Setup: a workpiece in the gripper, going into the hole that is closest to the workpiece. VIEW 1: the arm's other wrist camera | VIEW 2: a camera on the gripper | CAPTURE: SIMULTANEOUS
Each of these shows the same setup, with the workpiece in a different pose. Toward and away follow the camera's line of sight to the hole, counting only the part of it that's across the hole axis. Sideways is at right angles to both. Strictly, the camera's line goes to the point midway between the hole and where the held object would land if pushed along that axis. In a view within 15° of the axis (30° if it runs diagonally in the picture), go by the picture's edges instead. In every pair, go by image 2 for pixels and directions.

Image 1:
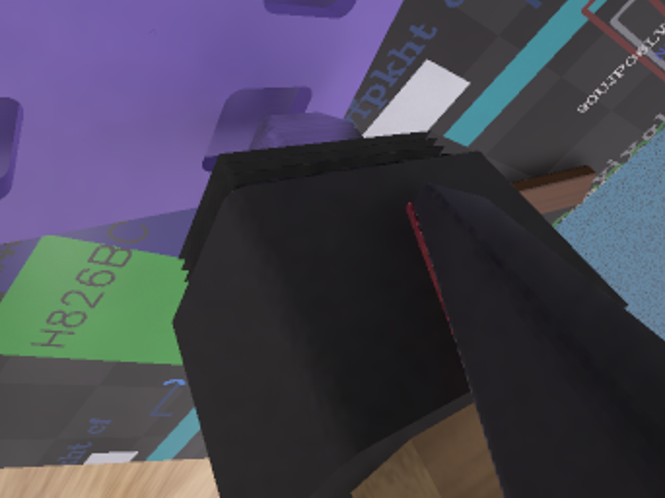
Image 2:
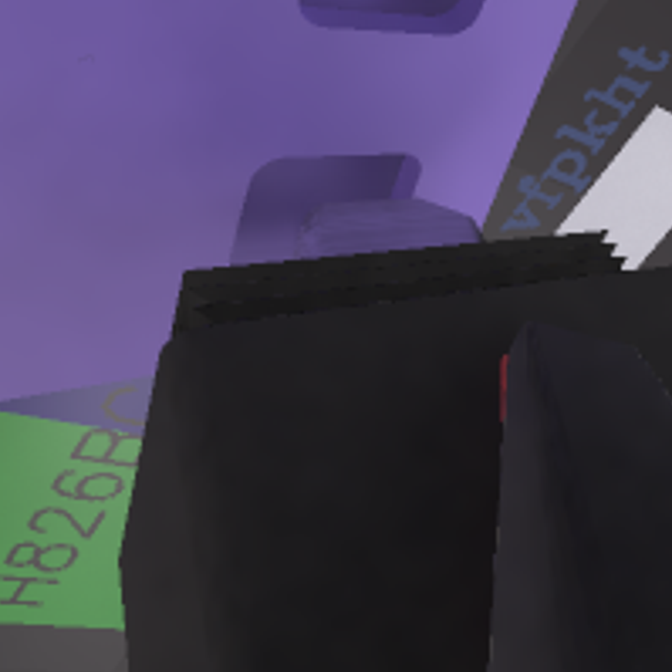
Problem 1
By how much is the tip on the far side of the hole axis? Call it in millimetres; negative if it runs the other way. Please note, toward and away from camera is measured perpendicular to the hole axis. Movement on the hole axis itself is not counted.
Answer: -2

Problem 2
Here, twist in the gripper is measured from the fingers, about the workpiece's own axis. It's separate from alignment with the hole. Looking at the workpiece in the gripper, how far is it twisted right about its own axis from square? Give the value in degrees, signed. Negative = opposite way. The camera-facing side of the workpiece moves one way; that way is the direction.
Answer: -3

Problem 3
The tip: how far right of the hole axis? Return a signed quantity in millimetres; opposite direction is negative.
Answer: 2

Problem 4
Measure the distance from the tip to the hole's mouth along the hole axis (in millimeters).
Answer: 8

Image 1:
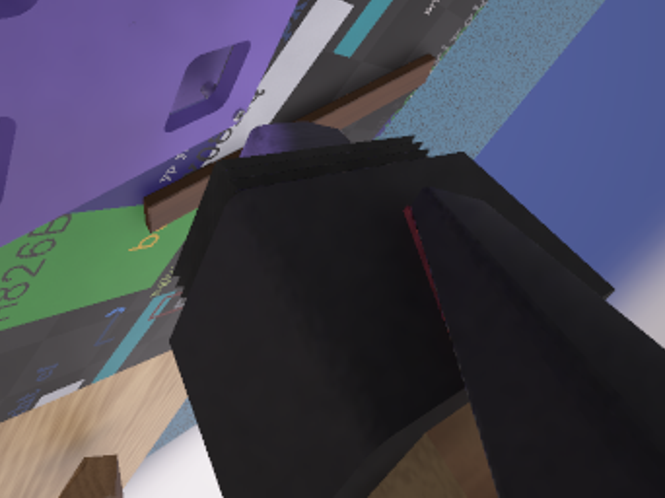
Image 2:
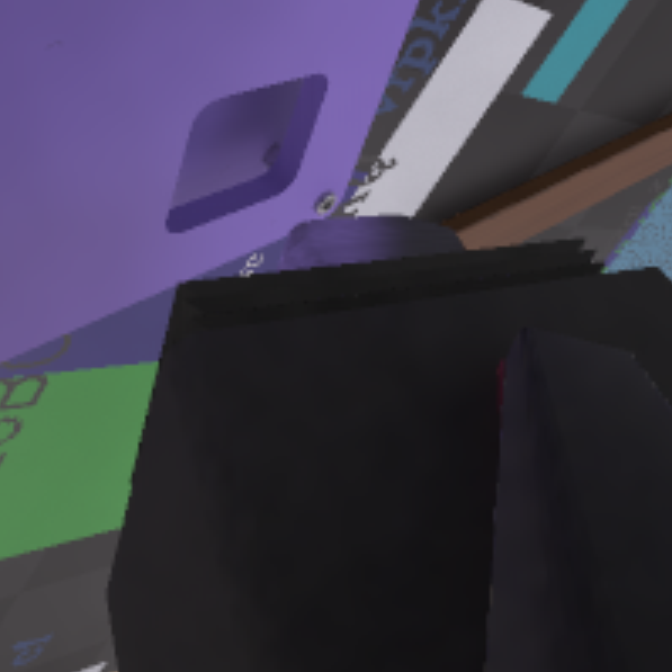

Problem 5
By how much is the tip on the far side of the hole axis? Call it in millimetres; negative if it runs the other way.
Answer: -5

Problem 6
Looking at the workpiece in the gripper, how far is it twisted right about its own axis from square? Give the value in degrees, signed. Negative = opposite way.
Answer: 0

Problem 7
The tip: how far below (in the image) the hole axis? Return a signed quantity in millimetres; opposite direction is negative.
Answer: 3

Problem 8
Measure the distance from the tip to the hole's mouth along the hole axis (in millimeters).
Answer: 24

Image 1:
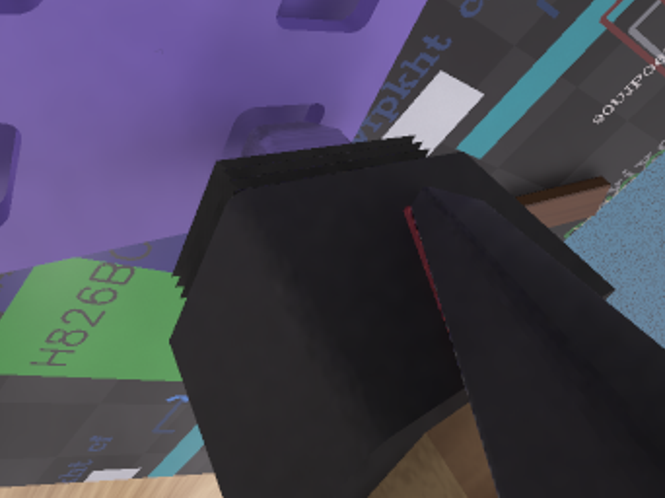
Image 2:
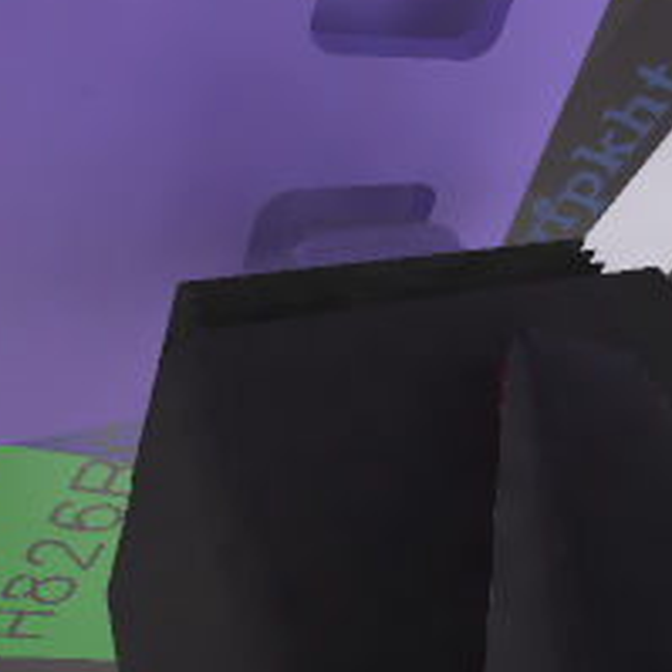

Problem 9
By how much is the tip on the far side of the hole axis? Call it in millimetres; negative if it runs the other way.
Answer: 0

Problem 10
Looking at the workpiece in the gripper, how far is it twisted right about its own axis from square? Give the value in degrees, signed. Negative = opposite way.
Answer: 0

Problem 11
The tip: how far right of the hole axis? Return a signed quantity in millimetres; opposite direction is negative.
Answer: 0

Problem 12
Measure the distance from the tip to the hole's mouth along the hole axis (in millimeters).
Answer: 1

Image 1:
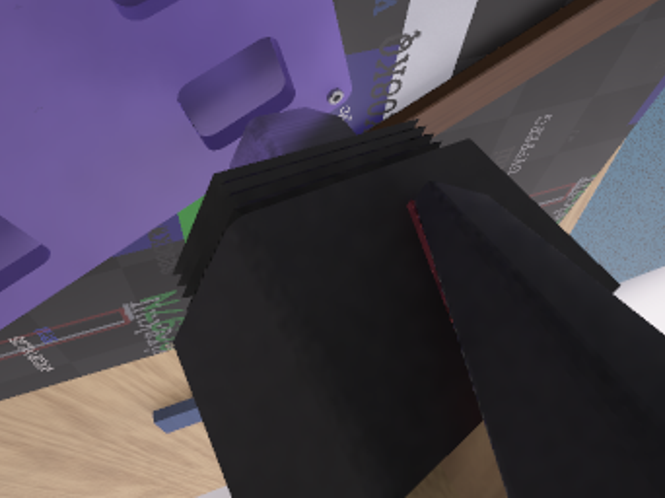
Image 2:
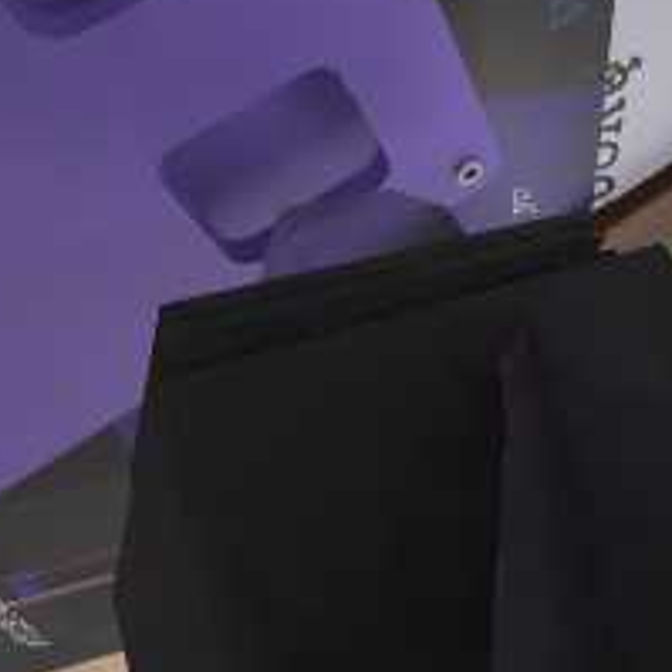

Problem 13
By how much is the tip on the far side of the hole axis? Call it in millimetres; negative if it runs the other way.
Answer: 5

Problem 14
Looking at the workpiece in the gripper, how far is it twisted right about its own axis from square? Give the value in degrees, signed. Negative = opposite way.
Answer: -4

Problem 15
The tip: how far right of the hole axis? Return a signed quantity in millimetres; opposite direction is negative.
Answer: 1

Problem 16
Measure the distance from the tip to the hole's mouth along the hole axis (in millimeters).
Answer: 9

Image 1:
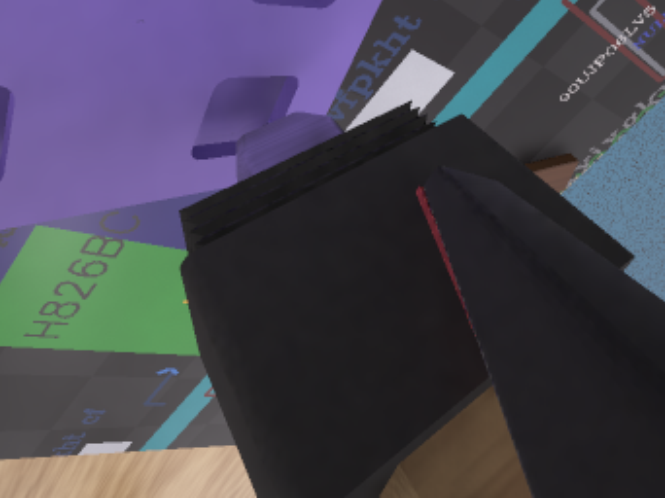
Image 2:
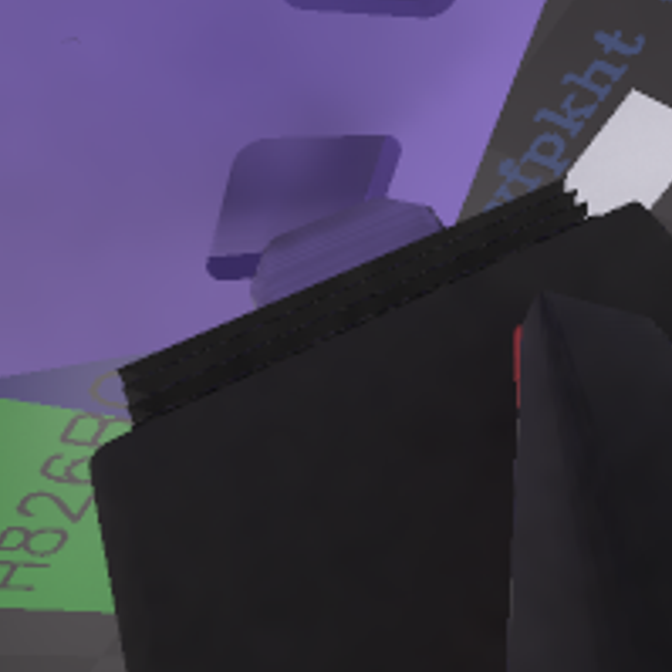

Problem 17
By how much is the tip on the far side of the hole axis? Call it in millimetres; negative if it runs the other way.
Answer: -2

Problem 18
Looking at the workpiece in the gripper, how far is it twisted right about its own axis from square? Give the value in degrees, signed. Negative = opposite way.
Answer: -23

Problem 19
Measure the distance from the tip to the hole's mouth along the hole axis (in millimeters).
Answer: 12

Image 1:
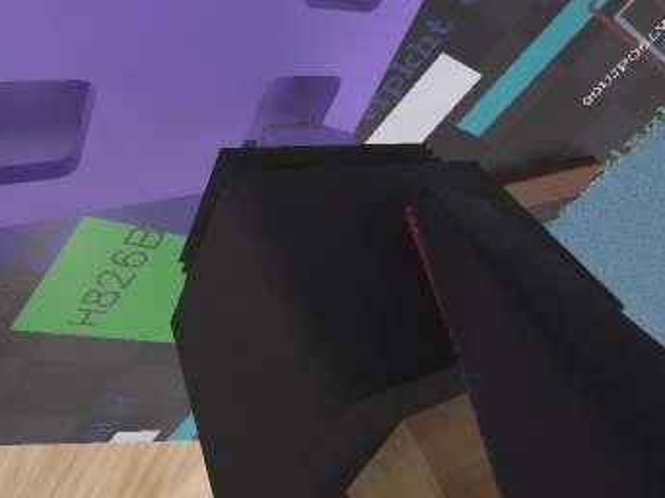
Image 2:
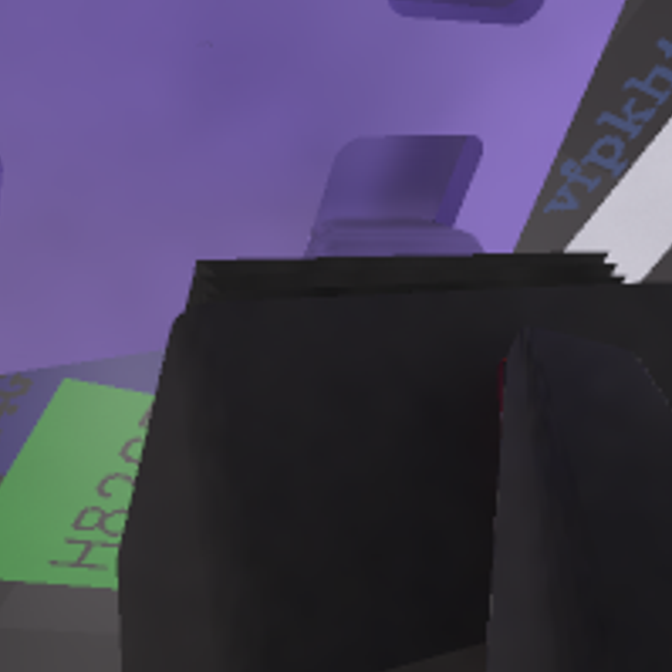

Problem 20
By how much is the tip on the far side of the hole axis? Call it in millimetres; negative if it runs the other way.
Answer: -5

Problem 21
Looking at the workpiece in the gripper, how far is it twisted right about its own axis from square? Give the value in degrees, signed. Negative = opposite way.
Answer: 0

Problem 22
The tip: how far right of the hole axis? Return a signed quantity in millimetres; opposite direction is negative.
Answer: -8

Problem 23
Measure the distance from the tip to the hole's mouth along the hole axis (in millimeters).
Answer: 11
